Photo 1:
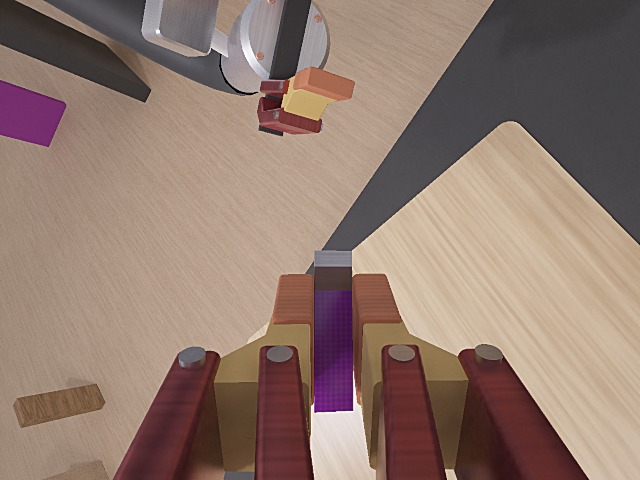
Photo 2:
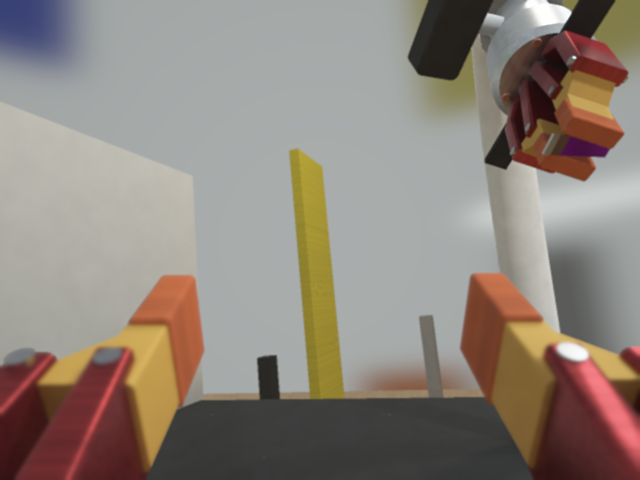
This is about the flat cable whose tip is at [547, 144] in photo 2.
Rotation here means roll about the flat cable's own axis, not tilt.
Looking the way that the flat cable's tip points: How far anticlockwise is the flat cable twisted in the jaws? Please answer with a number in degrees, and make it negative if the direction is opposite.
-9

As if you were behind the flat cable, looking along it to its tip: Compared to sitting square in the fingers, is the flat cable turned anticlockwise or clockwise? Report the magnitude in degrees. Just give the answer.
Clockwise, 9°

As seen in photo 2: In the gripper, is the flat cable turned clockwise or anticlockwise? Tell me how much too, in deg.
Anticlockwise, 9°

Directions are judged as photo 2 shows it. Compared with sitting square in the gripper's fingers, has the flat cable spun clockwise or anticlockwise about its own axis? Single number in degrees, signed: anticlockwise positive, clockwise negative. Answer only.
9
